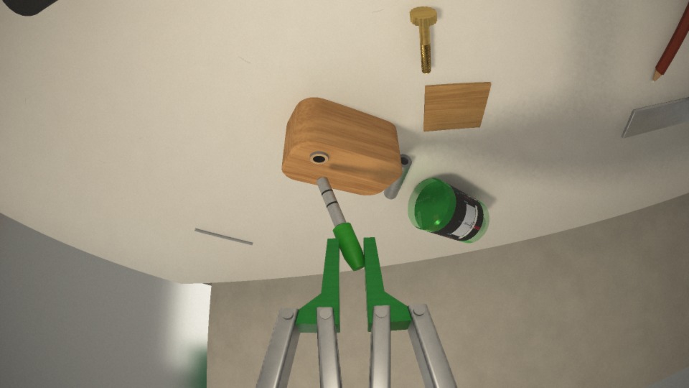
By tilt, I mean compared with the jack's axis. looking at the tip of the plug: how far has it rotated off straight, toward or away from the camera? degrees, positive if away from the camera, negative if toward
+3°

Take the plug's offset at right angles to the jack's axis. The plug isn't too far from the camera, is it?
Yes, it is.

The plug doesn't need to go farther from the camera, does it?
No, it doesn't.

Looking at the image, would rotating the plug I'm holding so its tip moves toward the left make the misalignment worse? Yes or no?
Yes

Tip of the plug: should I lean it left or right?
Right.

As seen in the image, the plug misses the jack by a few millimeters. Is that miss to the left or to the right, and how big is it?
To the right, 1.6 mm

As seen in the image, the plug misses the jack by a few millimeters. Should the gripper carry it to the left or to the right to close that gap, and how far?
To the left, 1.6 mm

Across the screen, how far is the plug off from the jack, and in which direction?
1.6 mm to the right
